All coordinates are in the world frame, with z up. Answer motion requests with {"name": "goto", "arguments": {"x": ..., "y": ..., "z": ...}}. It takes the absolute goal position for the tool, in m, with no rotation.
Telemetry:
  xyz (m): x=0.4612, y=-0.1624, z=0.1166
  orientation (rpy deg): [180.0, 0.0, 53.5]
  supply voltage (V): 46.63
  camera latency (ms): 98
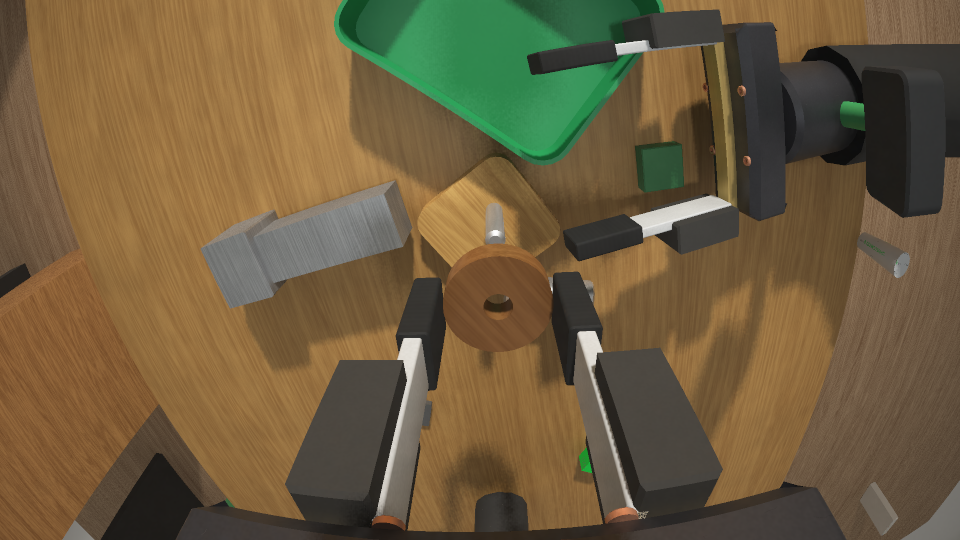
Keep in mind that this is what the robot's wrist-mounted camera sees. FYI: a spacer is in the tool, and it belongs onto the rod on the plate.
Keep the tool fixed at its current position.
{"name": "goto", "arguments": {"x": 0.4612, "y": -0.1624, "z": 0.1166}}
